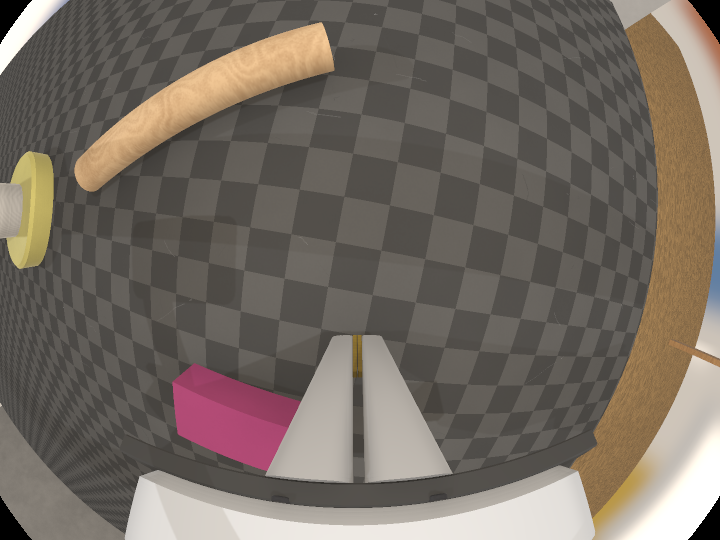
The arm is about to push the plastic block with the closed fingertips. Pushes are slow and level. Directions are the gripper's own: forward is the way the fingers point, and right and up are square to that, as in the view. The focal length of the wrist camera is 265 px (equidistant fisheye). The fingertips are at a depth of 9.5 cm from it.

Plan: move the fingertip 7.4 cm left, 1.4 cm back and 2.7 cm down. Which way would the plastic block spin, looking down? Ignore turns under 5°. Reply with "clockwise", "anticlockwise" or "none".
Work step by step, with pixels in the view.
The push goes from (357, 338) to (198, 389).
In the view, it goes mostly left.
The center of mass is at (242, 424). Projected to the push's height, it's at (245, 418).
The push's line passes above the center of mass.
Pushing left, above the center of mass, turns it counterclockwise.
Answer: anticlockwise

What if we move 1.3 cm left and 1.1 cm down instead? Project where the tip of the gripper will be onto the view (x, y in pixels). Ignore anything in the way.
(325, 356)

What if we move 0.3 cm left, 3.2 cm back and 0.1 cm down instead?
(349, 418)
